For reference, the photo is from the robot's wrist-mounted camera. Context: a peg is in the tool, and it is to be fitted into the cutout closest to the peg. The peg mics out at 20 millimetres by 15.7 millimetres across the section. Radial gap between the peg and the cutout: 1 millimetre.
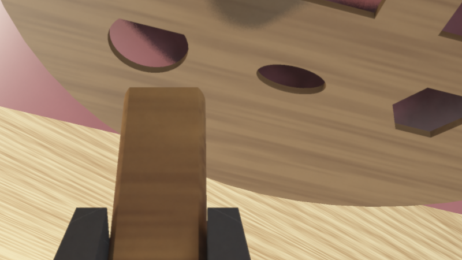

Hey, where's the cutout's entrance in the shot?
(147, 44)
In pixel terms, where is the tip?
(164, 100)
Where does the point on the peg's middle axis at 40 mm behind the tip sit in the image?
(158, 249)
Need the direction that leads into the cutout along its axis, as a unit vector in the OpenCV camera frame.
[0.13, -0.75, 0.65]
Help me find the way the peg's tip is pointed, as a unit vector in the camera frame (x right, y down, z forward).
[0.00, -0.76, 0.65]
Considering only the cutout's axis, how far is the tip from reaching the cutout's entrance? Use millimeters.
20 mm
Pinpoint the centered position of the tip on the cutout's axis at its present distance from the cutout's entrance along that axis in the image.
(133, 99)
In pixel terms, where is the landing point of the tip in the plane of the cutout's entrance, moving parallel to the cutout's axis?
(177, 45)
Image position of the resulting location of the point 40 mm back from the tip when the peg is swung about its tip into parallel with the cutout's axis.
(133, 247)
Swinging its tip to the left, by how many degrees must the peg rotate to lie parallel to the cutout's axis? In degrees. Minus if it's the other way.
-7
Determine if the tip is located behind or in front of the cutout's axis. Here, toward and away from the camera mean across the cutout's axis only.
In front
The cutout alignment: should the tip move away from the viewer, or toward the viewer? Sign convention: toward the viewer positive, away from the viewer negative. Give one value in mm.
-2
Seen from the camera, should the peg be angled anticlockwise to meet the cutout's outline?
No
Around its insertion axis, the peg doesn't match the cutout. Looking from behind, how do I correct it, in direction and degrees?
Clockwise by 12°
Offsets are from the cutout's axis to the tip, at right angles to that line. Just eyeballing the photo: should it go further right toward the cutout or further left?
It should go further left.
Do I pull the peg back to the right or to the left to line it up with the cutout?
left
